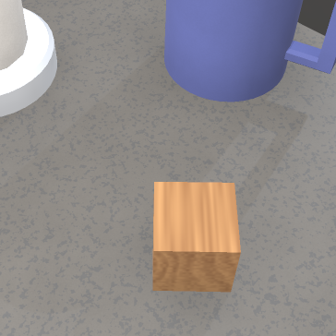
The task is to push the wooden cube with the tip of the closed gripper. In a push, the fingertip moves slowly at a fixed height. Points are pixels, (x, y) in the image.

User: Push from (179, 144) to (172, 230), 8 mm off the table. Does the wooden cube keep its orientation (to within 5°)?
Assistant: No
